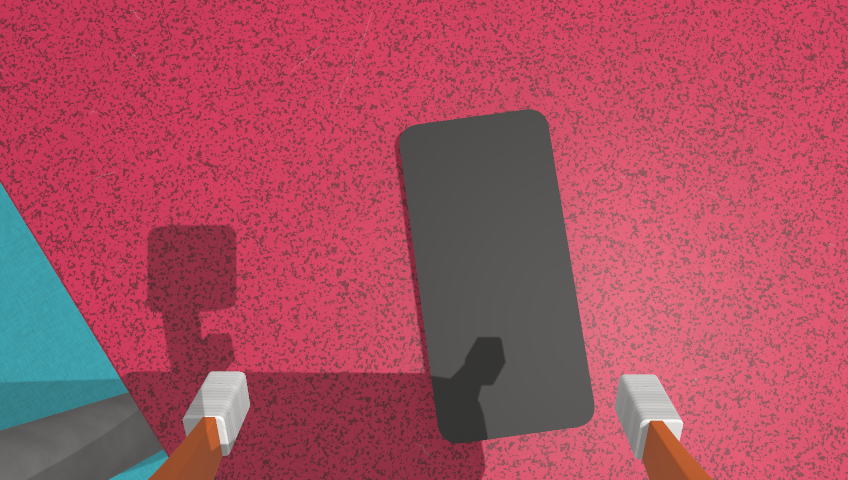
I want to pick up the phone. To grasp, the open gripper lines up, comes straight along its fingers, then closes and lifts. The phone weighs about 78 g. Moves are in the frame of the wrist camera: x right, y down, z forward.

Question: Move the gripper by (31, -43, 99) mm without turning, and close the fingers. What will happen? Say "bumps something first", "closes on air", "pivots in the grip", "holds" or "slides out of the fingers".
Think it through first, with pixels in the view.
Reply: Open fingertips: (380, 240) and (612, 241)
Their height above the table: 14 mm
Way in: clear.
Between the pads: nothing. They close 3 mm short of it.
Answer: closes on air

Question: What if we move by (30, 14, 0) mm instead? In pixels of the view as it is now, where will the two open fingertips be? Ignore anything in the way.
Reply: (351, 437) and (720, 440)

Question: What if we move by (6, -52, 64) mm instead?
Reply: (312, 219) and (579, 220)

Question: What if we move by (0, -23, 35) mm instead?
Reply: (278, 298) and (583, 299)

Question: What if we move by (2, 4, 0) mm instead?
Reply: (256, 401) and (624, 404)
